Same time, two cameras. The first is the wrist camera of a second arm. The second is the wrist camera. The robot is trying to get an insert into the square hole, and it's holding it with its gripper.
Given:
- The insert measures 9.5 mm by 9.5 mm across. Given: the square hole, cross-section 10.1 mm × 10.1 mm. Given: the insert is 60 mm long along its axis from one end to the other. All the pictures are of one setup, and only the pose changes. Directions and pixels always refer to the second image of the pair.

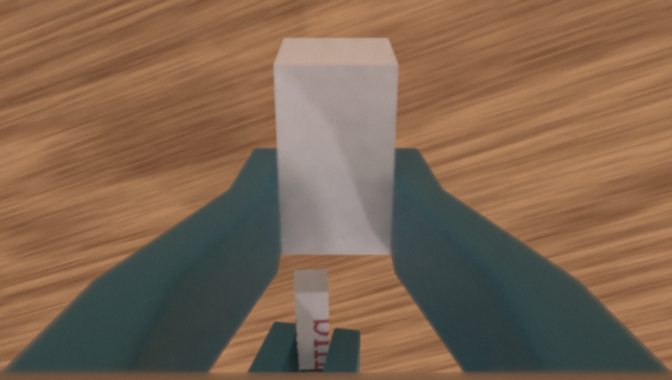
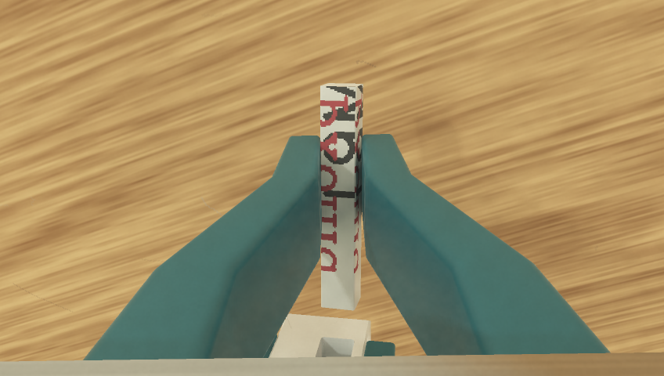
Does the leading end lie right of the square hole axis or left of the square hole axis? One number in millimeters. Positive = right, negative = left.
2

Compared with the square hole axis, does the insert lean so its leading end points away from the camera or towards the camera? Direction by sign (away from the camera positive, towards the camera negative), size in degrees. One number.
-9

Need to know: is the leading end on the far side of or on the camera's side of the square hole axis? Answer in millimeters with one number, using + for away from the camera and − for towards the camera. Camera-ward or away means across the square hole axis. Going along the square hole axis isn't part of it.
0

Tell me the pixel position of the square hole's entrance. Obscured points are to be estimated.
[335, 348]

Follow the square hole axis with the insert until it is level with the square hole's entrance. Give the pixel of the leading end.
[342, 349]

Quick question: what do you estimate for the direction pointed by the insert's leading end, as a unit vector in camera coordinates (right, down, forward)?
[0.00, 0.97, 0.25]

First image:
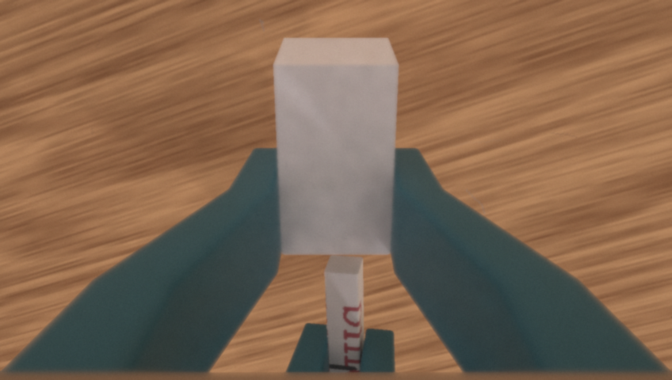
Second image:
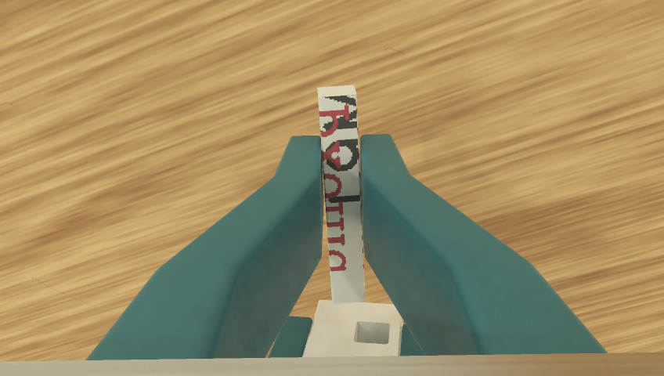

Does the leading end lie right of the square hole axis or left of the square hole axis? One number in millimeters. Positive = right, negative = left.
-7

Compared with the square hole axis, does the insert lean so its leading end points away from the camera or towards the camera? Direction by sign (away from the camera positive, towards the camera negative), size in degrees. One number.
1

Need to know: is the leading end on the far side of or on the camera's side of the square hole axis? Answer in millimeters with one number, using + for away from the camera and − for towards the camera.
2

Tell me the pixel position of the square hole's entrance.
[372, 332]

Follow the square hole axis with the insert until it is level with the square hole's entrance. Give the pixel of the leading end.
[348, 327]

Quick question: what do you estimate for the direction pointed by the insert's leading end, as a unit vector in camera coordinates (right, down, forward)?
[0.06, 0.91, 0.41]

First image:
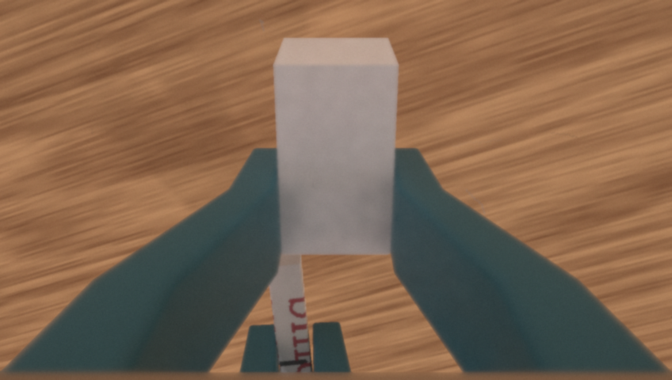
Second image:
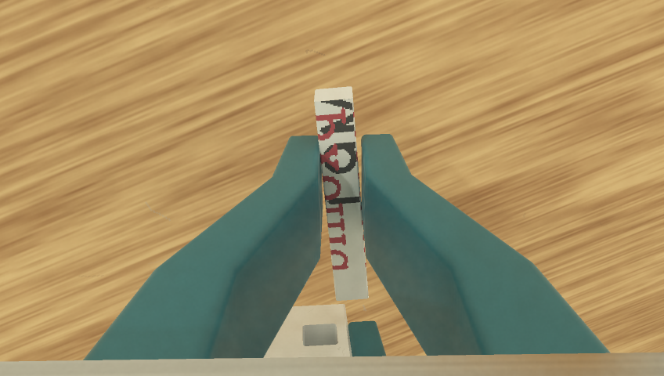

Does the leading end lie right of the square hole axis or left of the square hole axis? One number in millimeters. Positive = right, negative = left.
10

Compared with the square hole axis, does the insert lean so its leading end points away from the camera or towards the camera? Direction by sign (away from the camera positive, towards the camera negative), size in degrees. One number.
4

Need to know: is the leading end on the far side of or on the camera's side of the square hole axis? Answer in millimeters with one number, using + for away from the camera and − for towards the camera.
5

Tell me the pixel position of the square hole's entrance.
[320, 334]

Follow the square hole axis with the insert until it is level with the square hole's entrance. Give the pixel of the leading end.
[352, 323]

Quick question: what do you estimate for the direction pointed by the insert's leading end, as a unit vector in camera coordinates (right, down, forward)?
[0.09, 0.88, 0.46]

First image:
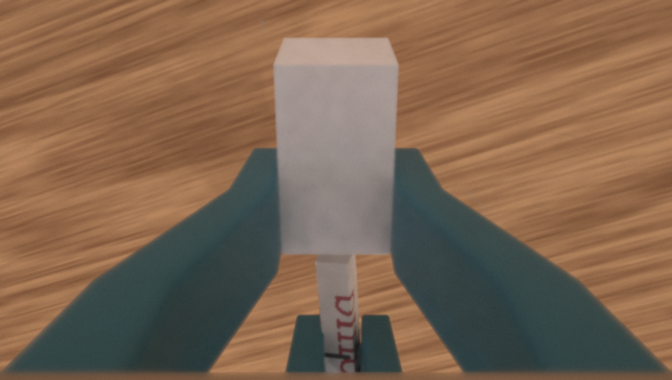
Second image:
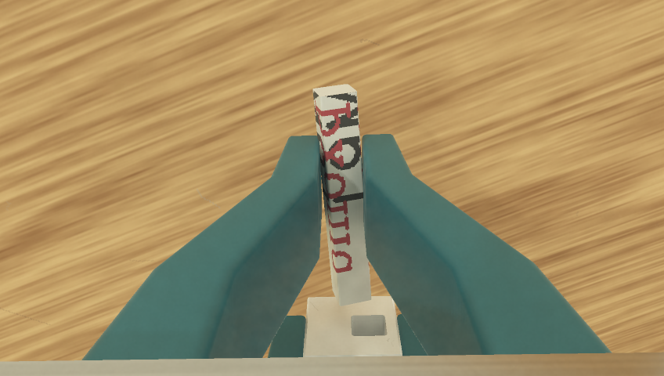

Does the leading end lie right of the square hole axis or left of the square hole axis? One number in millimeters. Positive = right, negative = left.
-5

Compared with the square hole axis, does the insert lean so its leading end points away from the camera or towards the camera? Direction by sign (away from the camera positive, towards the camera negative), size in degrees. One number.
0

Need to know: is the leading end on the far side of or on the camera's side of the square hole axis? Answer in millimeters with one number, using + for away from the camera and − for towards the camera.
2

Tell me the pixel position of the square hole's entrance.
[368, 325]

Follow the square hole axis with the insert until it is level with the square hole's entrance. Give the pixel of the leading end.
[352, 321]

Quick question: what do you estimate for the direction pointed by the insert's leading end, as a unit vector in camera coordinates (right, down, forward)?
[0.09, 0.92, 0.38]
